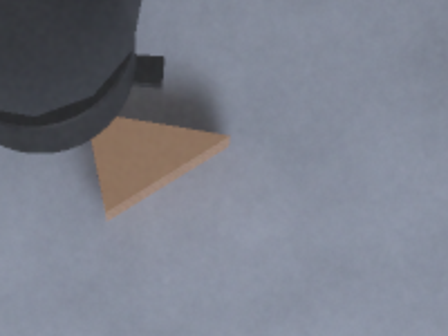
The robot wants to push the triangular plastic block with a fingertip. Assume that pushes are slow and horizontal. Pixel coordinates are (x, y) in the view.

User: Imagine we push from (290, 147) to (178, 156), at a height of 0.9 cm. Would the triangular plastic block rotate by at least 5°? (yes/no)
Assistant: yes
